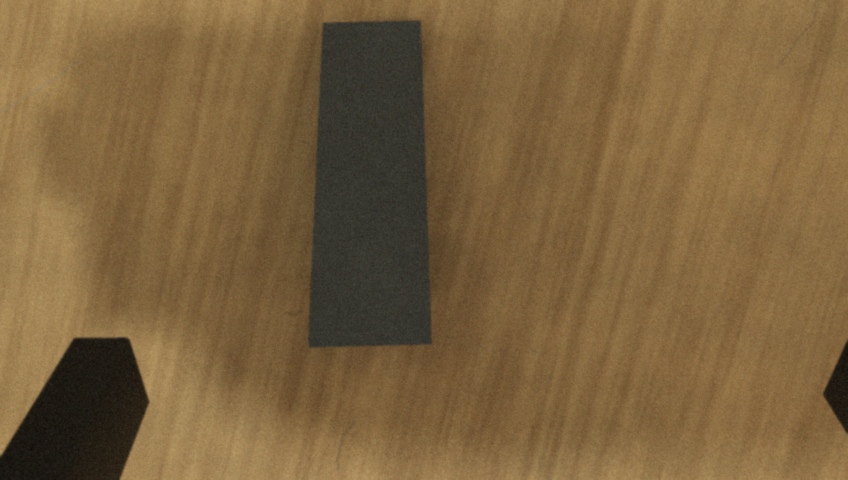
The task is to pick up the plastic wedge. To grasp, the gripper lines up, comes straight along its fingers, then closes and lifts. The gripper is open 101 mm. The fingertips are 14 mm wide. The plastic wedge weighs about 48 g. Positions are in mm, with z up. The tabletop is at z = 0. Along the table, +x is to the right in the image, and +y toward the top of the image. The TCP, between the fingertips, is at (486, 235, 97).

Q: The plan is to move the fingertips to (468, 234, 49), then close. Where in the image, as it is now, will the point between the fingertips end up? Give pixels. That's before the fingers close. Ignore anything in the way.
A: (379, 311)

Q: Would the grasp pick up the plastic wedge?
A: Yes

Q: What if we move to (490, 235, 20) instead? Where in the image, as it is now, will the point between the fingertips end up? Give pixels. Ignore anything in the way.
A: (473, 285)

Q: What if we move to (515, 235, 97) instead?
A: (685, 367)

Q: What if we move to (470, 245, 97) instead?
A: (377, 298)

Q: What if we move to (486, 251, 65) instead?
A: (472, 240)

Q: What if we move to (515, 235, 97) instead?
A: (685, 367)

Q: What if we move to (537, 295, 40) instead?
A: (701, 27)
